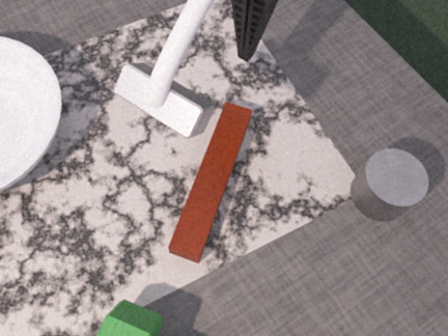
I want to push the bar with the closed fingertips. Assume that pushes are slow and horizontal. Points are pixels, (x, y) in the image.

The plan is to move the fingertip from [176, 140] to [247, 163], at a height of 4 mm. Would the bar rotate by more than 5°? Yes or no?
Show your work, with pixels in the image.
In the image, it goes mostly right.
The center of mass is at [212, 177].
The push's line passes above the center of mass.
Pushing right, above the center of mass, turns it clockwise.
Answer: Yes
